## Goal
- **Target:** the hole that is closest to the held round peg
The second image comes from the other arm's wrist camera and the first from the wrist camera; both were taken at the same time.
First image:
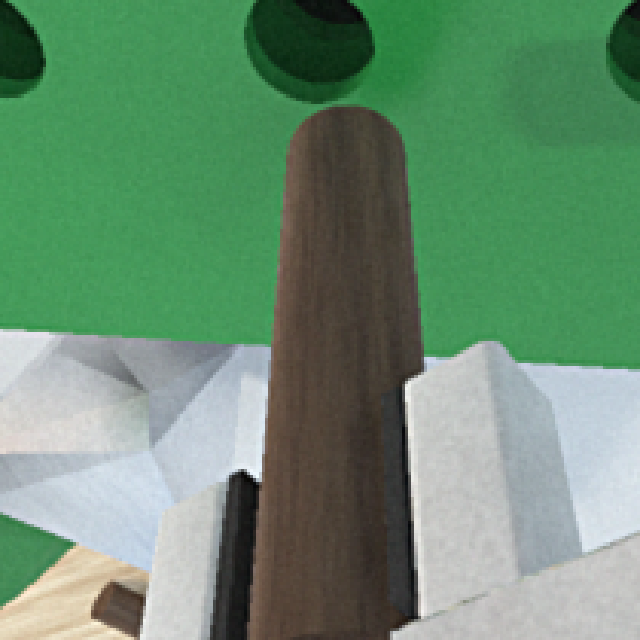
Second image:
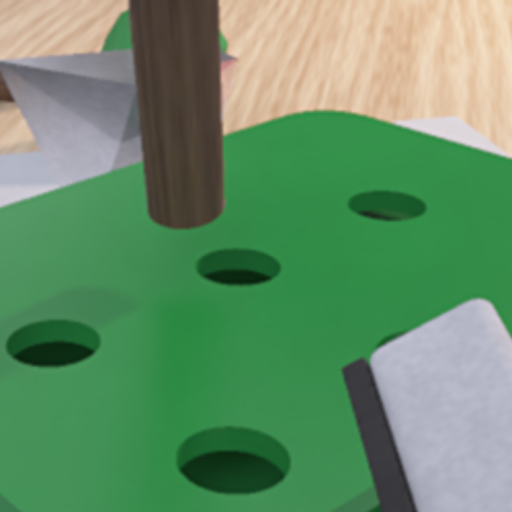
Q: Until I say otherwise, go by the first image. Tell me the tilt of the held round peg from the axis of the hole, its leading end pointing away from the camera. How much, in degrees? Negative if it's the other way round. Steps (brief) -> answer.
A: Leading end at (346, 159)
50 mm back along its center line: (347, 430)
If it were straight, that would be at (264, 457)
The difference has a component of 42.5 px nearer to the camera
At about 5.86 px/mm, that's 42.5 / 5.86 = 7.3 mm
Its back end leans asin(7.3 / 50) = 8° that way, so its leading end points further from the camera
So: 8
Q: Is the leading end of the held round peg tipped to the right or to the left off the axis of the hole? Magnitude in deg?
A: Left, 8 deg
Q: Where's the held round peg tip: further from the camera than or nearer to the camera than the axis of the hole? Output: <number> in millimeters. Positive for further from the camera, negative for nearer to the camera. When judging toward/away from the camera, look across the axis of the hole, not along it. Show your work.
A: The first image: leading end at (346, 159), hole at (308, 45)
The second image: leading end at (185, 206), hole at (237, 266)
Let g be the gap along the axis, d the offset away from the first image's camera, and s the offset to the right in the first image
s ≈ 9.5 mm
In the first image it looks 11.6 mm out along the axis: 0.54 g + 0.84 d - 0.05 s = 11.6
In the second image it looks 11.8 mm out along the axis: 0.9 g + 0.39 d - 0.18 s = 11.8
Solving: g = 12.2 mm, d = 6.5 mm
So: 6.5
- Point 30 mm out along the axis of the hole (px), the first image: (259, 183)
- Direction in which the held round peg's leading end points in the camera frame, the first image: [0.00, -0.70, 0.71]
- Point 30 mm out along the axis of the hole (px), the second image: (246, 123)
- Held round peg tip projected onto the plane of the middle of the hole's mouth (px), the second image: (184, 260)
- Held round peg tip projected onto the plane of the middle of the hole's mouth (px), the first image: (360, 107)
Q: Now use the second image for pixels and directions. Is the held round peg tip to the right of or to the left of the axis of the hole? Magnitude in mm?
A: Left, 11.3 mm
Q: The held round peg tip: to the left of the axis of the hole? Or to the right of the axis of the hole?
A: Left
